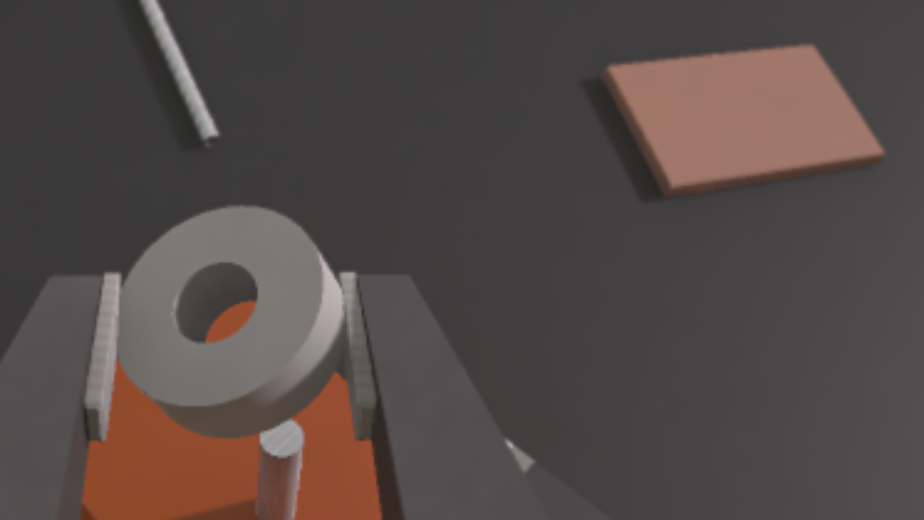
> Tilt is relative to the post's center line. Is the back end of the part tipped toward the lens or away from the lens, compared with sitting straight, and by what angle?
Toward the lens, 4°
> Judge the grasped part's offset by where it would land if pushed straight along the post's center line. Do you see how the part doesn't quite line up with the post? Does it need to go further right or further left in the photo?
It needs to go further right.
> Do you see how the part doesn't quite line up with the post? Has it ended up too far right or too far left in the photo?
It's ended up too far left.
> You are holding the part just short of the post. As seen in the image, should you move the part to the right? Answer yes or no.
Yes
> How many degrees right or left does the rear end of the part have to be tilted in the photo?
22° right.
